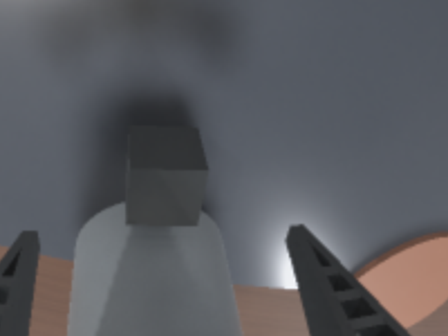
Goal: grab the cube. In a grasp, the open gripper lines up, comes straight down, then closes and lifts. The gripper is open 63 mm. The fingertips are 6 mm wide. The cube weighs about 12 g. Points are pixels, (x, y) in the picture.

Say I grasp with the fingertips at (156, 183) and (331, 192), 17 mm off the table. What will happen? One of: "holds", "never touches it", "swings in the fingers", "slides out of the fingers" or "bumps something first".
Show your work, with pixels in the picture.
Way in: a finger hits the cube at (144, 202).
Answer: bumps something first
